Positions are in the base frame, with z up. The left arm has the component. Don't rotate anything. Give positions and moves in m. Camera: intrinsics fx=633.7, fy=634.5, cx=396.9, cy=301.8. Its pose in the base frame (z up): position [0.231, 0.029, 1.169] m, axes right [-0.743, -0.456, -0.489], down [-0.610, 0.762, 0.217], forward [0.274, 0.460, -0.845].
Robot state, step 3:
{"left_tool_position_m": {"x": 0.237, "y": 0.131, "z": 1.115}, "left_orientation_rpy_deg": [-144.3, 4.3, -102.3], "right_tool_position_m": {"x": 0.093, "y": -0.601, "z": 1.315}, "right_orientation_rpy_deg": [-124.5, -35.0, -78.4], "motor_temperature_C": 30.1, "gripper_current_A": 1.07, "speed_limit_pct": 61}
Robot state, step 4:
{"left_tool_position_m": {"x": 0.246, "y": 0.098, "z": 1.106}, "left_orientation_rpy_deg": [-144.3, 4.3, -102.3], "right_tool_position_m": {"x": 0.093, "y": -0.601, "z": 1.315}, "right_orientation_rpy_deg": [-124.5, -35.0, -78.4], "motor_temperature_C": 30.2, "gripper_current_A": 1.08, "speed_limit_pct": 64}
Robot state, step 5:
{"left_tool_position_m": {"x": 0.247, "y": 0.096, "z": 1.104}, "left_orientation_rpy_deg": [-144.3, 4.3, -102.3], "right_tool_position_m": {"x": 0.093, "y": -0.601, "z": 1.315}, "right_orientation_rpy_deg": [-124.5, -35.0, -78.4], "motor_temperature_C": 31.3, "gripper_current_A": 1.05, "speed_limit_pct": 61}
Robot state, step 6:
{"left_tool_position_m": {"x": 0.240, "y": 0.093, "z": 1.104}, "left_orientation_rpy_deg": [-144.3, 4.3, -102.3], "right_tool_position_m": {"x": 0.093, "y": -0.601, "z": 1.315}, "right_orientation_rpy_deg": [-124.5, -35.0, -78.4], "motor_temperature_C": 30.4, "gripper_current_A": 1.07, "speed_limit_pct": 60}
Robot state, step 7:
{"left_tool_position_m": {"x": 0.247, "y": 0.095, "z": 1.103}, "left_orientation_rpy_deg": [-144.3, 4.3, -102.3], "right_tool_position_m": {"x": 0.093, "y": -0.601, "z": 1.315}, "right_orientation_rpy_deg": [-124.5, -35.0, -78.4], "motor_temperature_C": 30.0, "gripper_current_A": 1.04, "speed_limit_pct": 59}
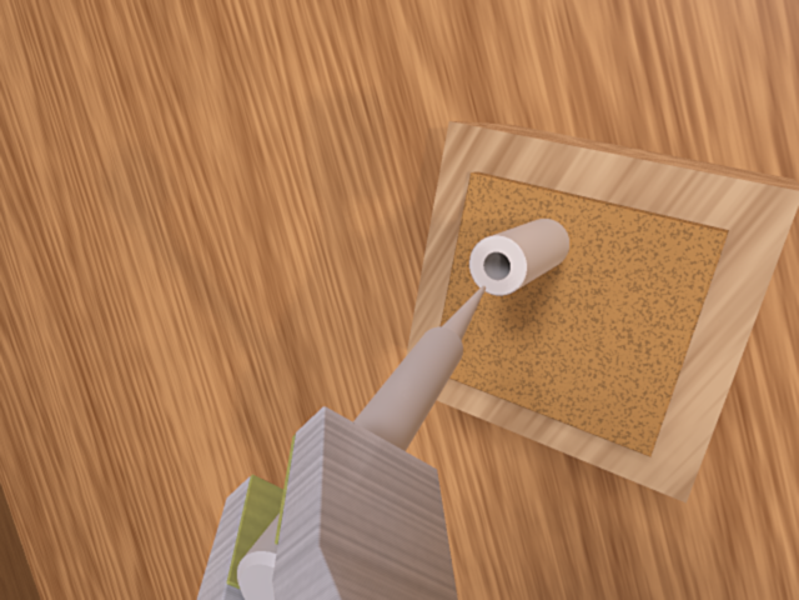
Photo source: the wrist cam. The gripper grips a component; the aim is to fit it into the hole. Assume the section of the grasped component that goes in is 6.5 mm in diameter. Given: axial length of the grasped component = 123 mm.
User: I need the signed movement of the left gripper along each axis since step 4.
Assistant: {"x": 0.001, "y": -0.003, "z": -0.003}
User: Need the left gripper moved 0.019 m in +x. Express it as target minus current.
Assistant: {"x": 0.019, "y": 0.000, "z": 0.000}
